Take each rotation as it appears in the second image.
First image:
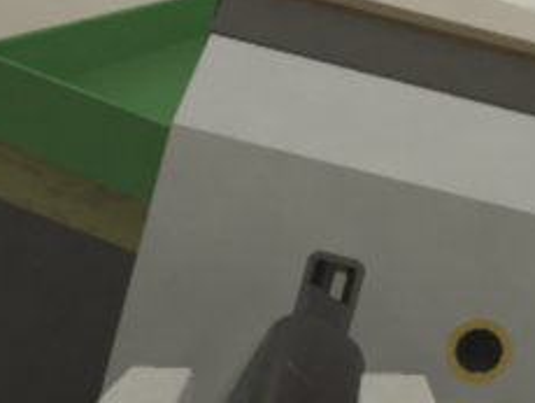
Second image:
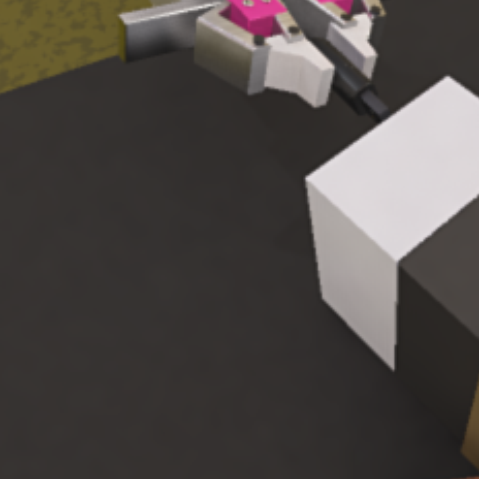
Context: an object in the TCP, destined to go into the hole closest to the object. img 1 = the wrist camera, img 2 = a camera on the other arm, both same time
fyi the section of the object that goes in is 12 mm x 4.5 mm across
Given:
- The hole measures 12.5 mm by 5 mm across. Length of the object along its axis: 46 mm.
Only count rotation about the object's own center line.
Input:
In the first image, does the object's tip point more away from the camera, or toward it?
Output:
away

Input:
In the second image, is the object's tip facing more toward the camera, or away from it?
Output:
toward

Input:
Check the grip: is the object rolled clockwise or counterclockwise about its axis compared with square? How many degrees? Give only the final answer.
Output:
counterclockwise, 31°

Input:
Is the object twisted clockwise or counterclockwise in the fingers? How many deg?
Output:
counterclockwise, 31°
